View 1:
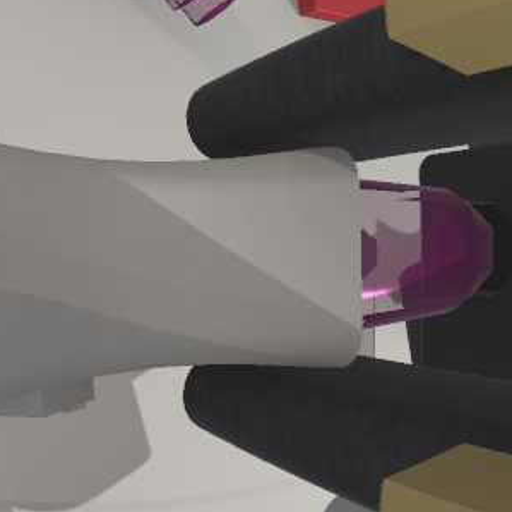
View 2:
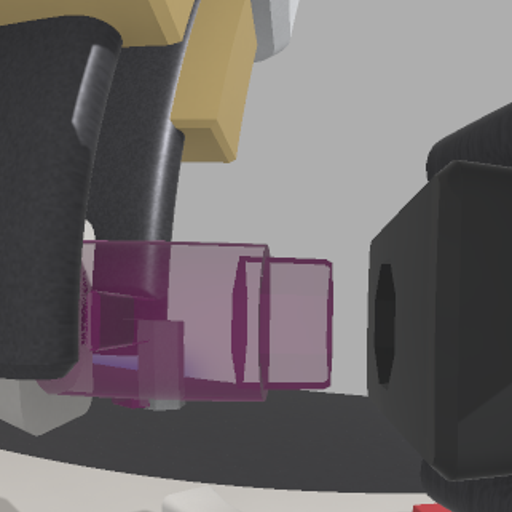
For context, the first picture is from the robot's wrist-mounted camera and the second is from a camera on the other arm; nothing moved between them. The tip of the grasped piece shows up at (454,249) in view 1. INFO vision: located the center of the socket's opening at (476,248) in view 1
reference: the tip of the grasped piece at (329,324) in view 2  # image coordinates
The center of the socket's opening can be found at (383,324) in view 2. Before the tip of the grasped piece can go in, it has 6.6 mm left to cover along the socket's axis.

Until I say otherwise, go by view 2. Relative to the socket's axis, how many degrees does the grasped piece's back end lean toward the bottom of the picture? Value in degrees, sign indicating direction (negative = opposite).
0
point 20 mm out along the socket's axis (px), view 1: (401,252)
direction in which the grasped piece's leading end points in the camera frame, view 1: [0.80, -0.03, 0.60]
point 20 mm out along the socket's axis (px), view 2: (218,320)
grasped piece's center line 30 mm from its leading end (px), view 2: (93,318)
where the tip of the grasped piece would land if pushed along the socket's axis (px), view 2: (383,325)
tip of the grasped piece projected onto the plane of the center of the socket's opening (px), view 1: (475,248)
